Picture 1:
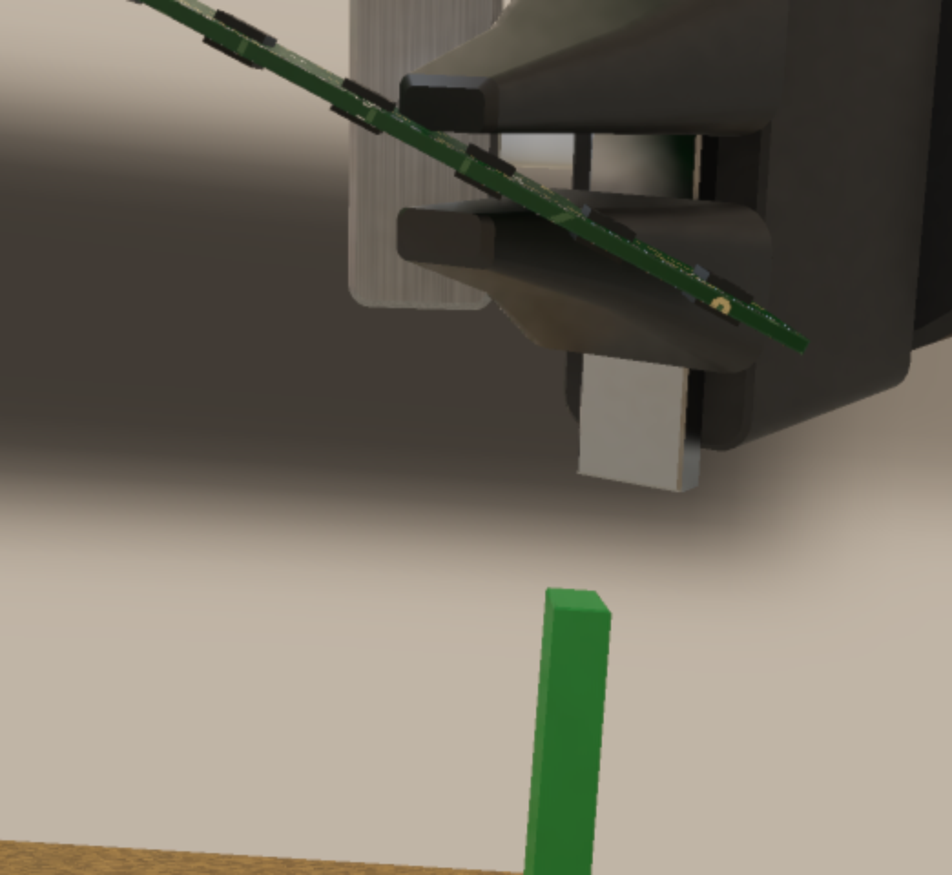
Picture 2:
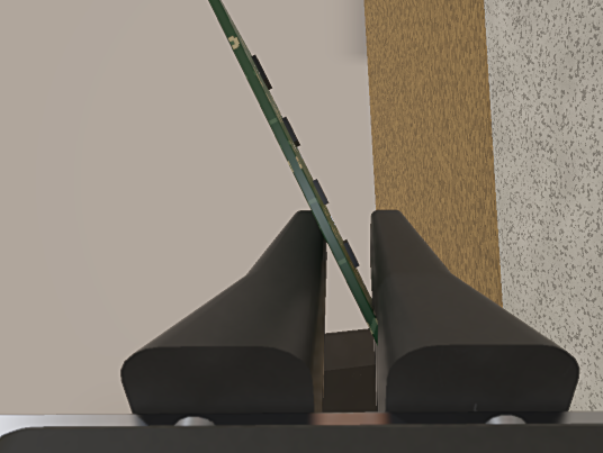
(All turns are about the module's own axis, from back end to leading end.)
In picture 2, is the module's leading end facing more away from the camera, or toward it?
Away
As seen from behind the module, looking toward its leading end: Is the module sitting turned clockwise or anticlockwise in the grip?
Anticlockwise
